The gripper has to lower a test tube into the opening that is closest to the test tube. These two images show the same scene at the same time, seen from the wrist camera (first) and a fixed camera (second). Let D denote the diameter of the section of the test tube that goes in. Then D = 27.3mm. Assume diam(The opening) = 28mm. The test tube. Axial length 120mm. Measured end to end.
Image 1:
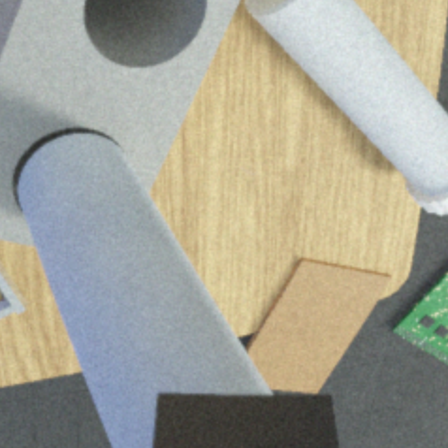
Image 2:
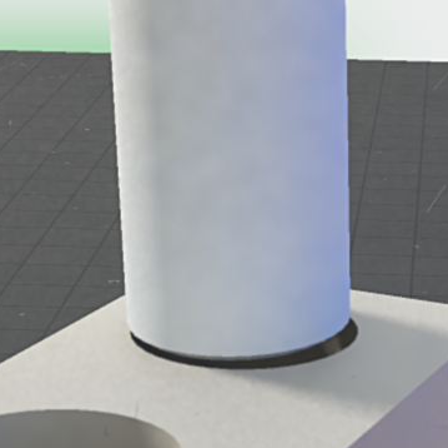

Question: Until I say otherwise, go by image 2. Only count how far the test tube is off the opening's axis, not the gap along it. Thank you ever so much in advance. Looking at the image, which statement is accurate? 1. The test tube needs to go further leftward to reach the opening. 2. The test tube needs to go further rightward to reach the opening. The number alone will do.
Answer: 2
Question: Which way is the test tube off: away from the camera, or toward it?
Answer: away
